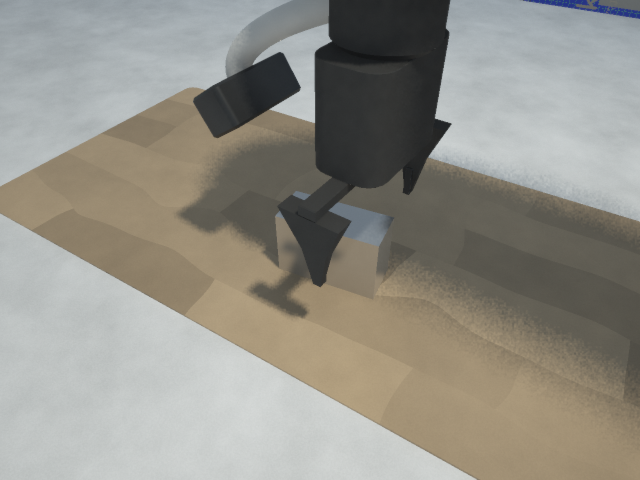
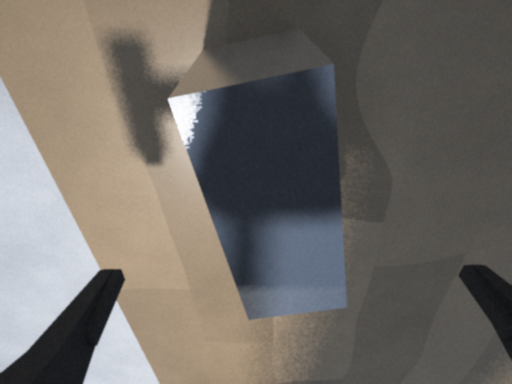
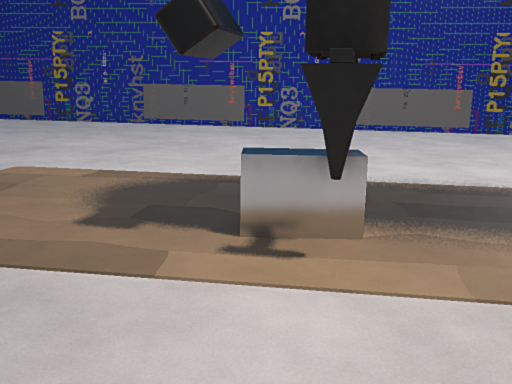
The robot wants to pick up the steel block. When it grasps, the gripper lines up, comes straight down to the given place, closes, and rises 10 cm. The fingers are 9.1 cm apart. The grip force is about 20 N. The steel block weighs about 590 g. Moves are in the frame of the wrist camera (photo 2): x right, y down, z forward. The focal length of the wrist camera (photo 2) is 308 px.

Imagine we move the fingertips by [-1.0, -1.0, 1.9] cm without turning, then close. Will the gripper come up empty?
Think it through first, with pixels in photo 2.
Open fingertips: [117, 227] and [390, 224]
Their height above the table: 1.6 cm
Way in: clear.
The fingers overlap it by 2.7 cm from their tips.
Width at the pads: 2.6 cm
Once gripped, the pads press on it head-on.
Weight: about 590 g
Center of mass: [273, 176], 2.3 cm horizontally from the middle of where it's gripped
The pads can hold that.
Answer: No.
